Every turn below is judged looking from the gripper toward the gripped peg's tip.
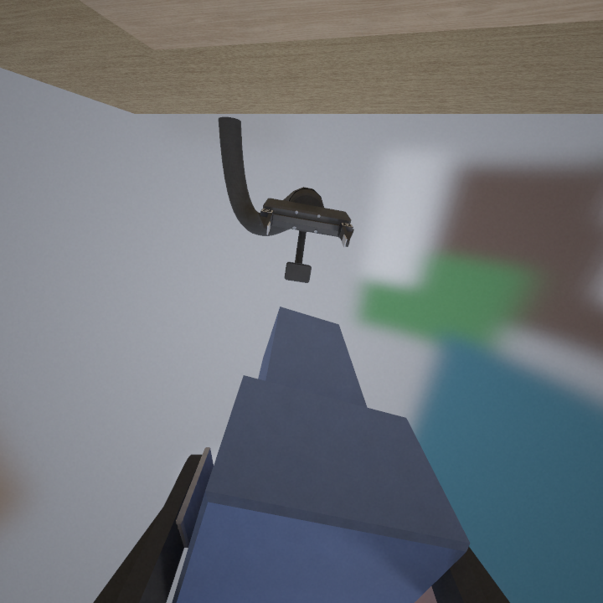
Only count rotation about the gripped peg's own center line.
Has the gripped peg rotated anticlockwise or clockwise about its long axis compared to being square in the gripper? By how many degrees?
clockwise, 19 deg
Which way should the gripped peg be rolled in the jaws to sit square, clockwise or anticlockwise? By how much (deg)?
anticlockwise, 19 deg
